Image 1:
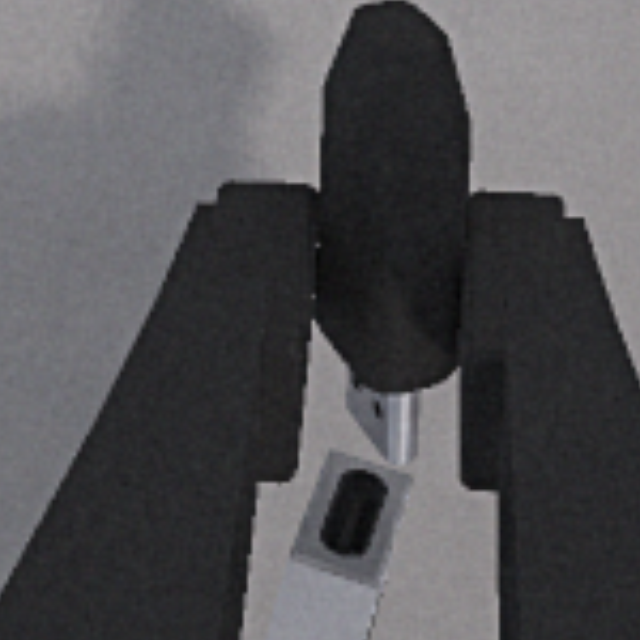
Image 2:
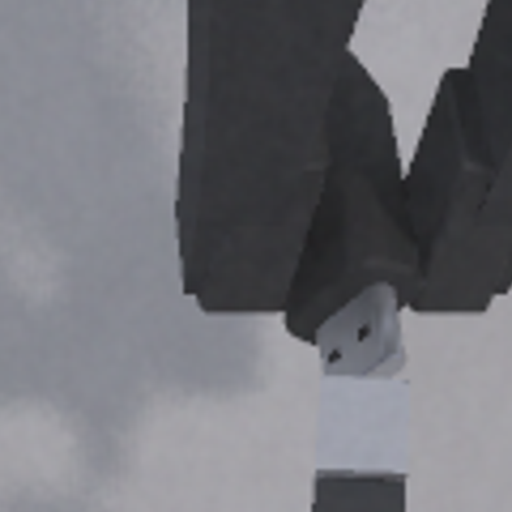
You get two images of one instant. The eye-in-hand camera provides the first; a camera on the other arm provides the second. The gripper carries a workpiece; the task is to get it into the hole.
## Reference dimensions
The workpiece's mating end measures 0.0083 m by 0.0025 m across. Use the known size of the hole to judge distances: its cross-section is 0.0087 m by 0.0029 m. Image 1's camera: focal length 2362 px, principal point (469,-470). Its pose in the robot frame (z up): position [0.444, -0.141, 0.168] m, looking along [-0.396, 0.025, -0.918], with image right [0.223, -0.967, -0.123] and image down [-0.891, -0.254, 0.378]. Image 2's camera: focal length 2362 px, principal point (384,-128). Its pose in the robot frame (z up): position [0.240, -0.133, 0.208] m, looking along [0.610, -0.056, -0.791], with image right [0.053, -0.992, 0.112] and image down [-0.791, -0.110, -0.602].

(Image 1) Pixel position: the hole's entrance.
(354,512)
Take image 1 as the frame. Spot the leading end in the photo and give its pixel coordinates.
(380,431)
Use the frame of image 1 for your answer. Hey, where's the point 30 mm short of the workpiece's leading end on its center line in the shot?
(399,46)
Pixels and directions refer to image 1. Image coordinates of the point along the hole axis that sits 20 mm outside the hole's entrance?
(420,270)
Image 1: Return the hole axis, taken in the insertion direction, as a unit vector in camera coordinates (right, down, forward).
[-0.24, 0.93, 0.27]
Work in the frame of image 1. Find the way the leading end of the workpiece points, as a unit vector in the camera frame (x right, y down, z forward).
[-0.05, 0.96, 0.26]
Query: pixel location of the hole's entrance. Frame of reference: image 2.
(363,420)
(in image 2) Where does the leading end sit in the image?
(367,384)
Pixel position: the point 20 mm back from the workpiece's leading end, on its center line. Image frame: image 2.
(332,178)
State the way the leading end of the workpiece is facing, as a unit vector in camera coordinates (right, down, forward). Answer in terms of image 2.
[0.15, 0.71, -0.69]
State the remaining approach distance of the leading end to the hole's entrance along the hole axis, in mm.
4.9 mm
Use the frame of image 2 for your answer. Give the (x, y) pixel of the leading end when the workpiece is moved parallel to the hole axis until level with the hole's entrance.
(364,440)
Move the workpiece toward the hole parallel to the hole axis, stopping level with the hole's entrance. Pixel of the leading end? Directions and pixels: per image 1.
(365,488)
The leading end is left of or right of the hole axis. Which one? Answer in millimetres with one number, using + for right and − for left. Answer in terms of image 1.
0.3
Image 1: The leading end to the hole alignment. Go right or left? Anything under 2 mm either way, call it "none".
none
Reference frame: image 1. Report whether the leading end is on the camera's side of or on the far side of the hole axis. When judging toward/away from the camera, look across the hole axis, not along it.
far side
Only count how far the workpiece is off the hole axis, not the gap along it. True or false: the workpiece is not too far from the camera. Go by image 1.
False
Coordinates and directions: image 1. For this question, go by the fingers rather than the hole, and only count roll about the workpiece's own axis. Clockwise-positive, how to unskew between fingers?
+28°
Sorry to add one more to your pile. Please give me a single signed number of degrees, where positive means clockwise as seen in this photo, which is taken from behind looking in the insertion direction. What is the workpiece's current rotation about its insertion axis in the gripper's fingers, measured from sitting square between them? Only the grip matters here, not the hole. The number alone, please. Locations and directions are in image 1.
-28
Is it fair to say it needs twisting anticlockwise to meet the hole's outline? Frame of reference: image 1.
No
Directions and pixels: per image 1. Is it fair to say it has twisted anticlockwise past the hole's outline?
Yes
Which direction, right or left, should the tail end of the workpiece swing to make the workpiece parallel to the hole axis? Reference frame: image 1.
right
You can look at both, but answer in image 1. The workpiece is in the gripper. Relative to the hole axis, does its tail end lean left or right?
left
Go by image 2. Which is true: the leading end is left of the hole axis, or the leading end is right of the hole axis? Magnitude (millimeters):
right, 0.2 mm
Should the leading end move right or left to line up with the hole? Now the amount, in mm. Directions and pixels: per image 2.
left, 0.2 mm
